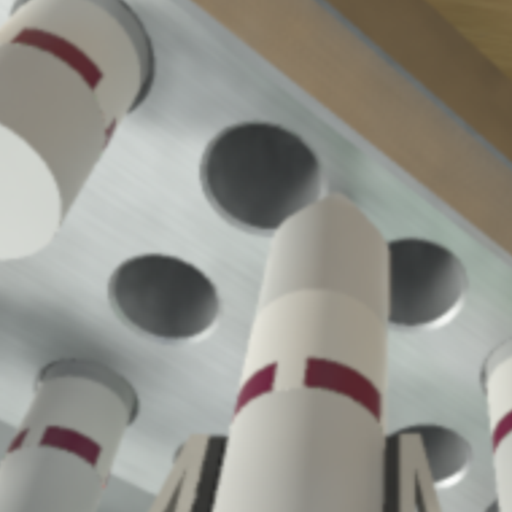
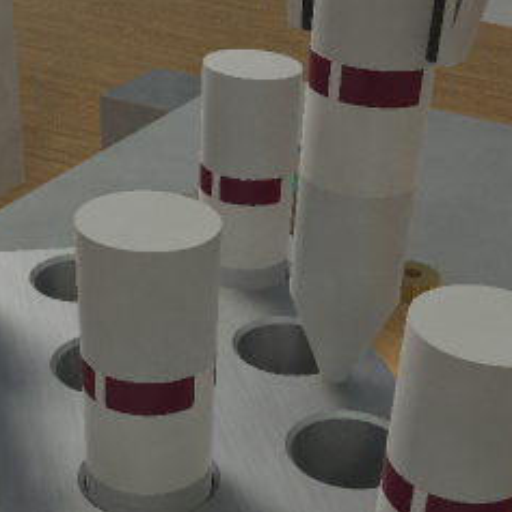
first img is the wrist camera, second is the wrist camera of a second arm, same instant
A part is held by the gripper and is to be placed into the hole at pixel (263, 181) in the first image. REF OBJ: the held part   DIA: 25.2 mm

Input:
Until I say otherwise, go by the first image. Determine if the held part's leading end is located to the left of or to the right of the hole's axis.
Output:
Right

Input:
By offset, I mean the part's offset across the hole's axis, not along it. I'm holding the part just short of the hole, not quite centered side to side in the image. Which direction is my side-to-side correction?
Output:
Leftward.

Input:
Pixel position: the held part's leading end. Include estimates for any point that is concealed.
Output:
[336, 204]

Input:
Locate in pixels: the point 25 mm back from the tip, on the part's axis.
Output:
[329, 265]

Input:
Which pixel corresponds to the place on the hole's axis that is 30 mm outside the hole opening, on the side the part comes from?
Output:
[244, 254]

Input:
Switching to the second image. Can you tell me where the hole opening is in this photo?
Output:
[289, 344]

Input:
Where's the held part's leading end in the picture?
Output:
[334, 375]

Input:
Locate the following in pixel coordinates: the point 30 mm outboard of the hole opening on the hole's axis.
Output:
[298, 235]

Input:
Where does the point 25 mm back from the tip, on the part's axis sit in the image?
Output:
[345, 283]

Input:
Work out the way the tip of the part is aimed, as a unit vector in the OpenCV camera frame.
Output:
[-0.10, 0.82, 0.57]

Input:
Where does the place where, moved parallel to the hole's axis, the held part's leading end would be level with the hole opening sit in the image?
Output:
[334, 376]

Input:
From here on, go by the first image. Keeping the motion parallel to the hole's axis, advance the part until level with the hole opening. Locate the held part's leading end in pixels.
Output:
[336, 204]
